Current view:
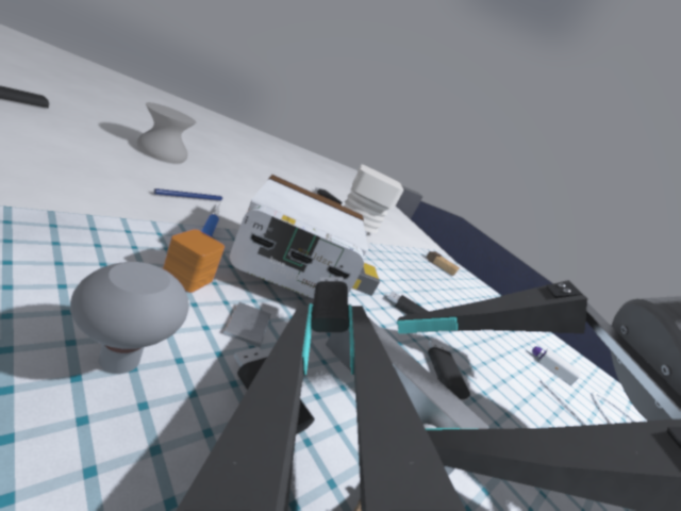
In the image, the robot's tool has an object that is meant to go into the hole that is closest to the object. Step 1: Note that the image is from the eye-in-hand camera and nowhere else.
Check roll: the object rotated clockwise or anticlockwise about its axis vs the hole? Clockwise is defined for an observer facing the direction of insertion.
Anticlockwise

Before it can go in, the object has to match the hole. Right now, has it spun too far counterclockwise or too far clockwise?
counterclockwise

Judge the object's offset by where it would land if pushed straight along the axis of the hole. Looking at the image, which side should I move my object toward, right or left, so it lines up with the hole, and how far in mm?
Right, 4.0 mm

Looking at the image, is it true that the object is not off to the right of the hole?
Yes

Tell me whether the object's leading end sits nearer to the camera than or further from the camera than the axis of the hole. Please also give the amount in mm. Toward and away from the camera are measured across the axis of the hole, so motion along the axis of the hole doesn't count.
0.9 mm further

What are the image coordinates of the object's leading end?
[331, 280]

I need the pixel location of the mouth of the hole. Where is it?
[338, 273]

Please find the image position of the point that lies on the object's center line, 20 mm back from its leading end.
[331, 296]

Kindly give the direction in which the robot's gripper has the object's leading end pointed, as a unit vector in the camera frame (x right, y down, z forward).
[0.00, -0.42, 0.91]

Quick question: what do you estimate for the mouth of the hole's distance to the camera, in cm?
22.4 cm

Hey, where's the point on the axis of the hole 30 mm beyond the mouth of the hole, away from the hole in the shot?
[338, 297]

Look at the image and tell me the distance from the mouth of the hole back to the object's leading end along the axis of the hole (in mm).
7.9

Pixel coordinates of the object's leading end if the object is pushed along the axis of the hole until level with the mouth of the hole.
[331, 274]

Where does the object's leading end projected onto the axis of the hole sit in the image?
[338, 278]
